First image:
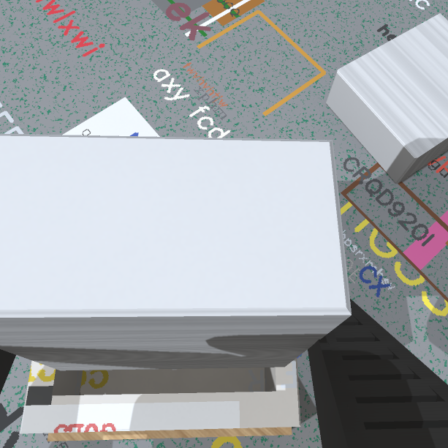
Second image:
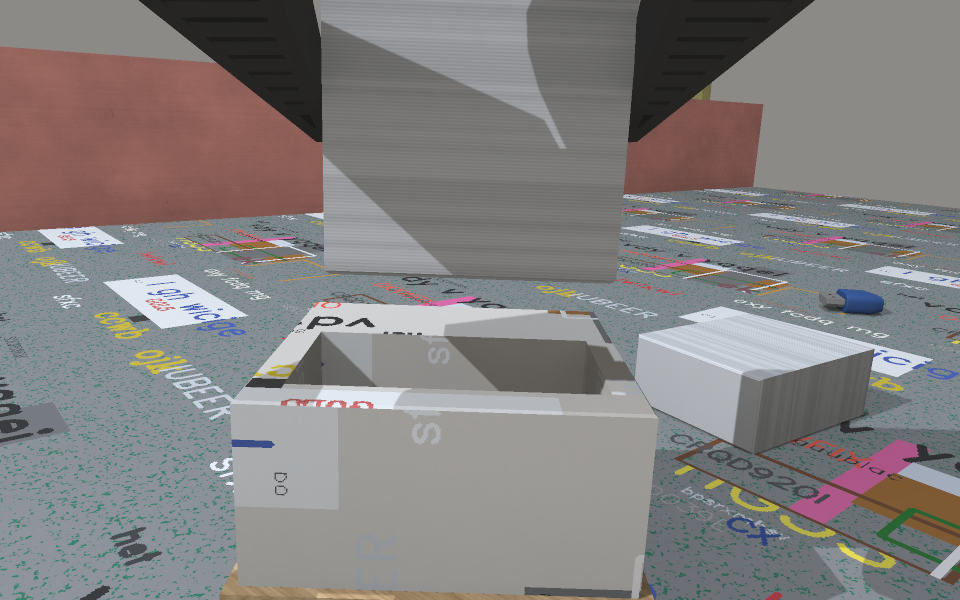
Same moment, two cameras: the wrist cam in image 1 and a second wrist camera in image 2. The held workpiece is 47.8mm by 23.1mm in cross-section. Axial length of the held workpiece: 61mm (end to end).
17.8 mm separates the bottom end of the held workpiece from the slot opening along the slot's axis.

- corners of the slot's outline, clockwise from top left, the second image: (321, 331), (586, 340), (612, 395), (283, 383)
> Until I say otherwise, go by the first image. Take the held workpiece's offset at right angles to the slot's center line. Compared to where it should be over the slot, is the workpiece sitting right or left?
right
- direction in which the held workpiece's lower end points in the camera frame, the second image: [-0.04, 0.97, 0.23]
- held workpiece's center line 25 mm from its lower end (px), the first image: (169, 288)
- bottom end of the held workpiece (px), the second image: (470, 265)
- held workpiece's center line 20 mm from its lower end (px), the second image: (474, 152)
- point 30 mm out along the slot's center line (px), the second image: (456, 197)
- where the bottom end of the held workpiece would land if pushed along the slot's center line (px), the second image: (467, 359)
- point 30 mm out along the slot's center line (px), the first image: (158, 306)
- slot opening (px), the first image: (169, 330)
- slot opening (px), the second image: (451, 360)
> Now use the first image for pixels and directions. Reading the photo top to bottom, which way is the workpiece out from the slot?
Toward the top
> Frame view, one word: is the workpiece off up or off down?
up
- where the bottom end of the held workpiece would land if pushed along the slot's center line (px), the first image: (181, 327)
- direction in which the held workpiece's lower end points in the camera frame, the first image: [-0.08, 0.45, 0.89]
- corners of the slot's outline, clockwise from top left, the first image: (69, 274), (271, 274), (276, 391), (51, 395)
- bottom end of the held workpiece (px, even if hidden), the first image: (177, 314)
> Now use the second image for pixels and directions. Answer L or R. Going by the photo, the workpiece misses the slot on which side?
R
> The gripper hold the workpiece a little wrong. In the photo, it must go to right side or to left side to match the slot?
Left side
